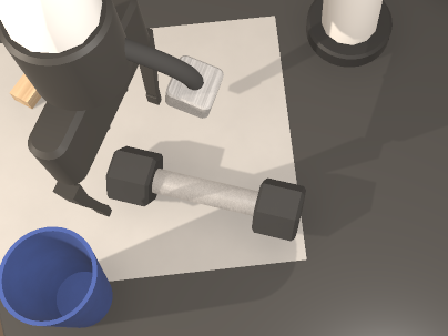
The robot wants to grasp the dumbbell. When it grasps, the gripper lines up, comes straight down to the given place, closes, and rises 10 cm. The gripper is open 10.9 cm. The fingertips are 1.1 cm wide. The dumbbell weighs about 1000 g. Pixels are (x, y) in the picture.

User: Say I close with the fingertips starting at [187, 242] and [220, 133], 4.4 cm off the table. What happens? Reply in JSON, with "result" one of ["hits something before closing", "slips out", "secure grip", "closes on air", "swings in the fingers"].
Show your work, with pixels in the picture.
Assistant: Way in: clear.
Between the pads: nothing. They close 0.8 cm short of it.
Answer: {"result": "closes on air"}
